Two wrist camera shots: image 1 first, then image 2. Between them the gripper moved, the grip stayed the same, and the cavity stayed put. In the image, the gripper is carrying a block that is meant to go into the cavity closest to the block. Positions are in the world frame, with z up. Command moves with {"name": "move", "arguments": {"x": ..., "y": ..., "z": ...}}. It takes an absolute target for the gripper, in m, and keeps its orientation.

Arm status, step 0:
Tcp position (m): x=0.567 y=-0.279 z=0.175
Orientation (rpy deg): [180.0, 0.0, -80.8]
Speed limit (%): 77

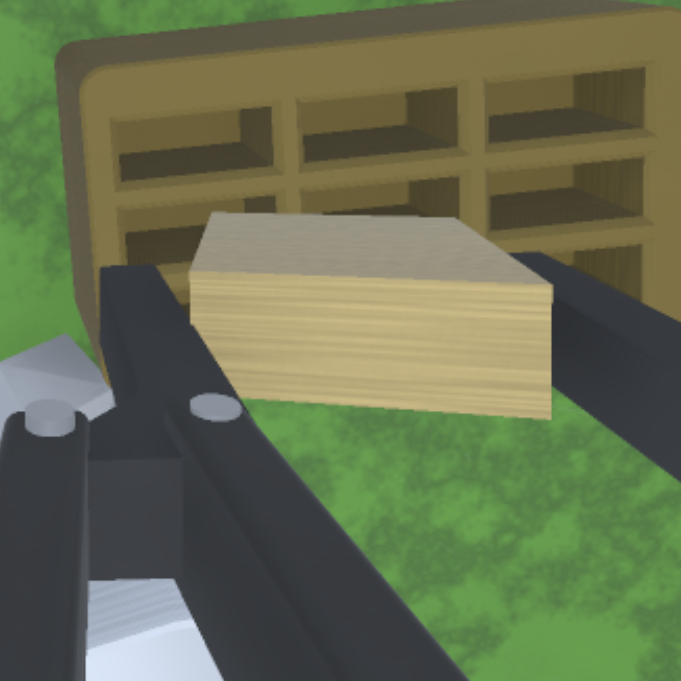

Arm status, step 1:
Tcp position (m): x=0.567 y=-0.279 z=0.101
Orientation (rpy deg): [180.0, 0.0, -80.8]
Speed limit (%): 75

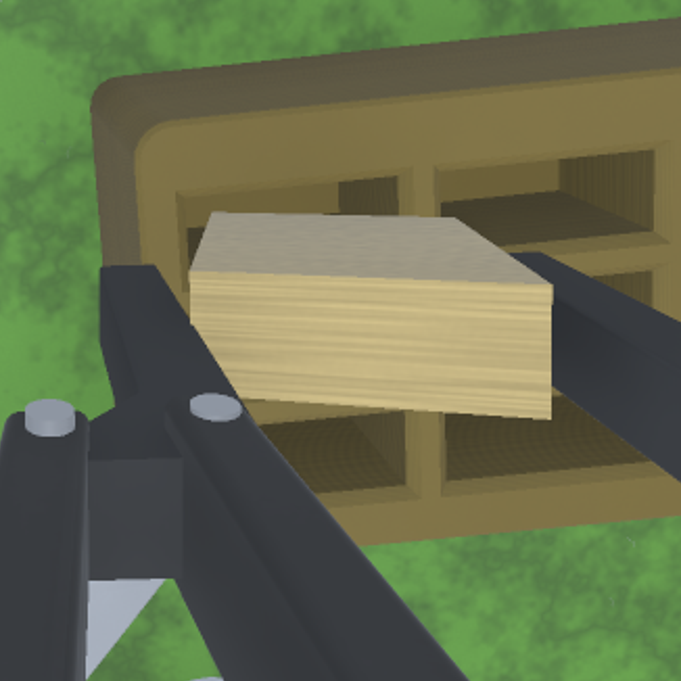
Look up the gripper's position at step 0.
x=0.567 y=-0.279 z=0.175
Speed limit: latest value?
75%
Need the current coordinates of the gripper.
x=0.567 y=-0.279 z=0.101
